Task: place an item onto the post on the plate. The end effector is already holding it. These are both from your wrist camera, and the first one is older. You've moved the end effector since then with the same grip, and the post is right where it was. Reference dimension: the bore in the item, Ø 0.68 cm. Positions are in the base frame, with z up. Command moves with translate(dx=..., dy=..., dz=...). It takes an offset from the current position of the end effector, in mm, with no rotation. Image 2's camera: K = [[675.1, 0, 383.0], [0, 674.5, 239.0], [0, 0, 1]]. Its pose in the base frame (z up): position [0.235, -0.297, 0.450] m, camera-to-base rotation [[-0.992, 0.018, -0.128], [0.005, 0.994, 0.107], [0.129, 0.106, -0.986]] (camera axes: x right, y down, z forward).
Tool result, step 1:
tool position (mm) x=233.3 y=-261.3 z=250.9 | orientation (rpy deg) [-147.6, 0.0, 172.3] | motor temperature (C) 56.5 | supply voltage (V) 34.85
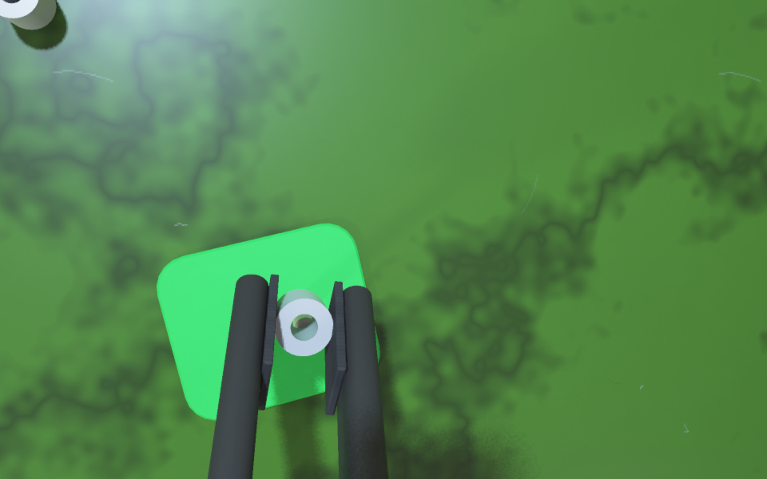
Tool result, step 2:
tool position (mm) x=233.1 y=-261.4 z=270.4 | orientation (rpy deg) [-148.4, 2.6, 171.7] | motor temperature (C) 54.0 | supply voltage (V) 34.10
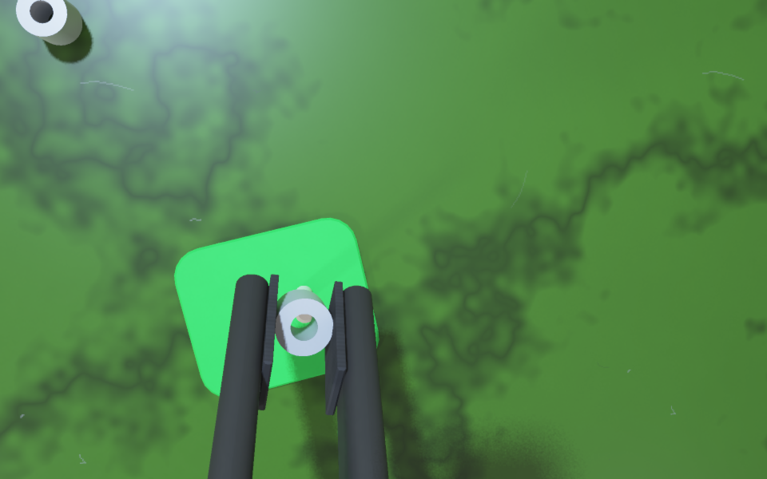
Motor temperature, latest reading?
54.0 C

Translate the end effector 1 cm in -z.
translate(dx=0.0, dy=0.0, dz=-10.0)
